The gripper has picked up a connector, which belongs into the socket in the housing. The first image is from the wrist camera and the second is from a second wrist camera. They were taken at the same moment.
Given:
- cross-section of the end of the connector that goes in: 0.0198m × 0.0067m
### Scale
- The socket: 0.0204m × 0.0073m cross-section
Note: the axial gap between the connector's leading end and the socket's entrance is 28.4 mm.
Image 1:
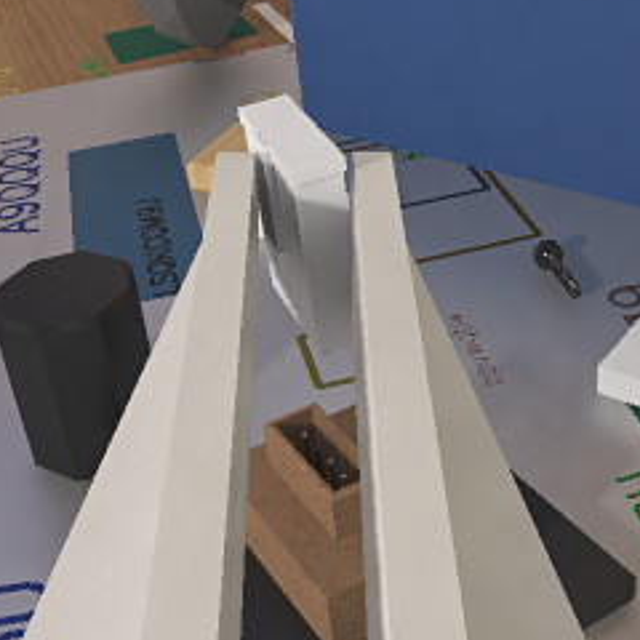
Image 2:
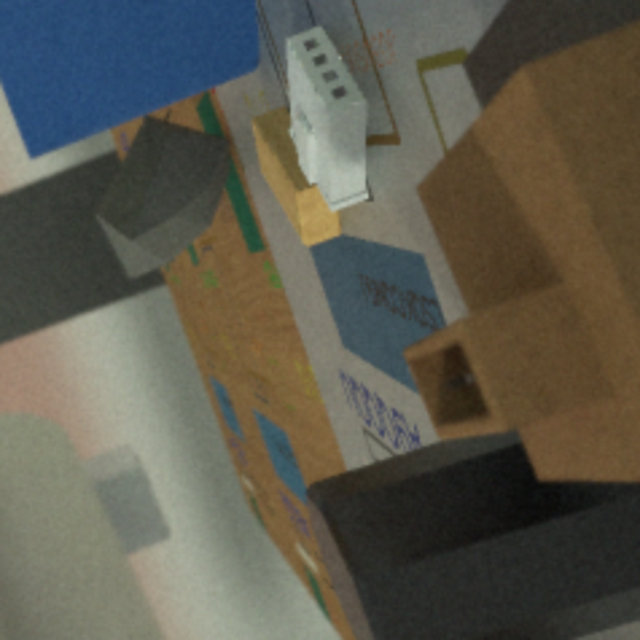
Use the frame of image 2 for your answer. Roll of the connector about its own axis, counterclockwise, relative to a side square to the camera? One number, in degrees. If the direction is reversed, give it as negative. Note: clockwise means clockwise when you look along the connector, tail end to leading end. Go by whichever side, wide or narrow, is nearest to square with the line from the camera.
-8

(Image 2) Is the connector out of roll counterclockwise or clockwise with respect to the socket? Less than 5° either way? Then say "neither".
Clockwise

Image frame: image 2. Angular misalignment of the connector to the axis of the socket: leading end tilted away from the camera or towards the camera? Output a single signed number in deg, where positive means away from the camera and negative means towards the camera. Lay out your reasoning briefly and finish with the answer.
If it were straight, the connector would be seen about 91° from end-on
It's seen about 89° from end-on
Its tail end leans 91 - 89 = 2° towards the camera, so its leading end points away from the camera
Answer: +2

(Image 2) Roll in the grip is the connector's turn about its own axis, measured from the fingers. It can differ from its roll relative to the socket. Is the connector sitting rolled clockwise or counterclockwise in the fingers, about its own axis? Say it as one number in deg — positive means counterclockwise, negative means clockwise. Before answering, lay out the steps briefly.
Across its leading end, its midline runs from [136, 452] to [163, 519]
Square in the fingers, that would run from [137, 455] to [161, 514]
So it's rolled about 20° counterclockwise
Answer: +20

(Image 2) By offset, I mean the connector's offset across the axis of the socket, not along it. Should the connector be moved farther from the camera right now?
Yes

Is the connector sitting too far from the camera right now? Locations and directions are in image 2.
No

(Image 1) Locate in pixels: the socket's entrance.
[322, 447]

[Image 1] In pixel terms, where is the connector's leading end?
[317, 312]

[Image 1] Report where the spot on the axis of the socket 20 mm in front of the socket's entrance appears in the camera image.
[308, 345]

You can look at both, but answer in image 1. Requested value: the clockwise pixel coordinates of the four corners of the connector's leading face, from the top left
[273, 285], [314, 272], [366, 342], [320, 357]

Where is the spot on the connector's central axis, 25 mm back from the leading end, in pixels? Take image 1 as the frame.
[292, 159]

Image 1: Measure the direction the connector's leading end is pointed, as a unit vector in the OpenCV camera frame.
[0.14, 0.88, 0.46]

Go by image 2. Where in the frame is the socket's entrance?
[445, 386]

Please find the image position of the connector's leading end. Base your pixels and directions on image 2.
[149, 485]

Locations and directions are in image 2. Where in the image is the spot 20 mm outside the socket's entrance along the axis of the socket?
[234, 456]

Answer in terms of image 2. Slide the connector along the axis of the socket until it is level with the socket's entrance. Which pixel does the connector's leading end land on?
[459, 382]

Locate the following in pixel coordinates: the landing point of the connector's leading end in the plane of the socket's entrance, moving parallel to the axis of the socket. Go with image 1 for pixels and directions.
[337, 463]
